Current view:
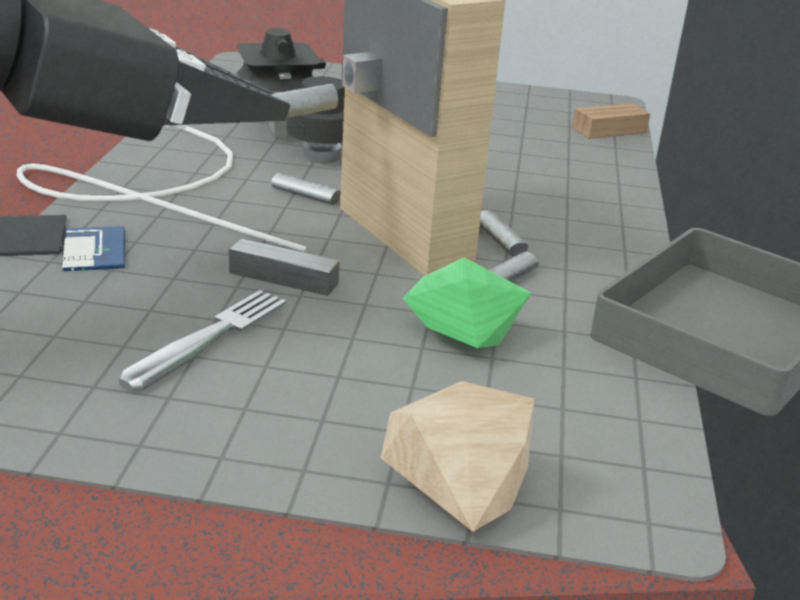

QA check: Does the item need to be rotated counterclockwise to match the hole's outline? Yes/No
No
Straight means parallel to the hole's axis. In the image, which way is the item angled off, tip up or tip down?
Tip up
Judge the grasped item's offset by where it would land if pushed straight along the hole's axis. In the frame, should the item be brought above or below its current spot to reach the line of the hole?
Above
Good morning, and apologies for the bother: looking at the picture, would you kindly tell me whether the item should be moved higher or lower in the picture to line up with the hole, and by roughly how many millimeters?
Higher, by 11 mm
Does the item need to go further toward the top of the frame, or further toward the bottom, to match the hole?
Further toward the top
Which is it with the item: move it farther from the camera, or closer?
Move it closer to the camera, 3 mm.
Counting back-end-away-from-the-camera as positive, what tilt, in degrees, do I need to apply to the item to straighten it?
5.8 degrees
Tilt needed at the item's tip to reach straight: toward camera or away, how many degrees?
Toward, 5.8°
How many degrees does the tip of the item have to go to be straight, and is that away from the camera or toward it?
5.8°, toward the camera
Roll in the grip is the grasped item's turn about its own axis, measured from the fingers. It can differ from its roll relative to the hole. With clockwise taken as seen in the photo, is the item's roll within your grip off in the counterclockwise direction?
Yes
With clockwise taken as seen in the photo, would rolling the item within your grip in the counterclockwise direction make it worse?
Yes
